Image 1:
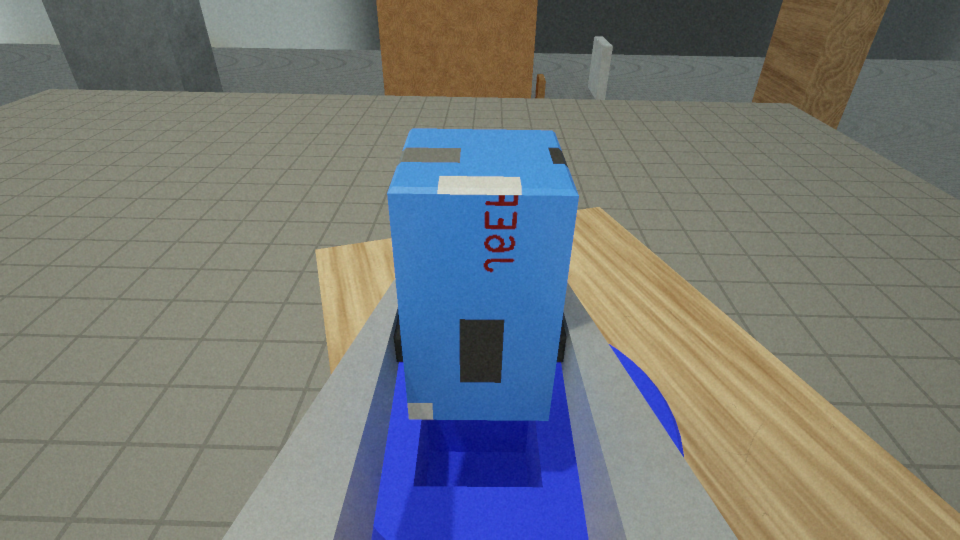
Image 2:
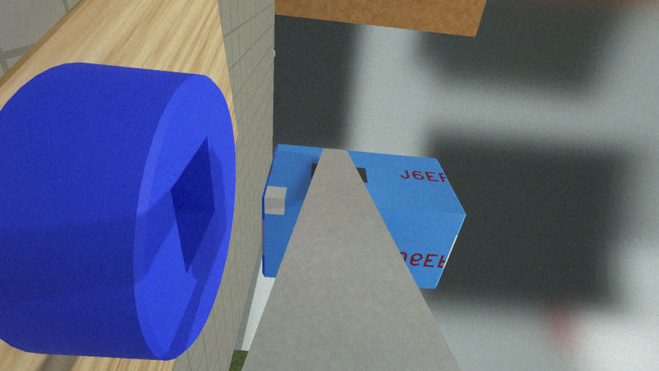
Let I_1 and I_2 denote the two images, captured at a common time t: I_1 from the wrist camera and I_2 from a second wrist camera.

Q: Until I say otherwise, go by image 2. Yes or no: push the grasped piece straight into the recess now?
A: Yes. It's lined up and straight, so push it straight in.
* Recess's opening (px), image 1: x=478, y=433
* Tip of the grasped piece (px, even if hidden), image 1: x=478, y=372
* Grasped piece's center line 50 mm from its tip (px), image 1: x=481, y=208
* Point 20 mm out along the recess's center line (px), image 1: x=479, y=386
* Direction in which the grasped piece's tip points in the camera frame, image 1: [-0.01, 0.83, 0.56]
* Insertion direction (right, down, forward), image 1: [-0.01, 0.83, 0.56]
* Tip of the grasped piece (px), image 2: x=269, y=207
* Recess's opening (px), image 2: x=197, y=202
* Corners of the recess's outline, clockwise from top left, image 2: x=207, y=135, x=214, y=210, x=186, y=274, x=170, y=189
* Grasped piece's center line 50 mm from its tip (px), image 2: x=405, y=218
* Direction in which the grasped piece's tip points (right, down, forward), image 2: [-0.99, -0.09, -0.06]
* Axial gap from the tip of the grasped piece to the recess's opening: 25.6 mm
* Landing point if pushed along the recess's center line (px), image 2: x=197, y=201
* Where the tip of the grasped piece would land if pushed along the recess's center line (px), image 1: x=477, y=432
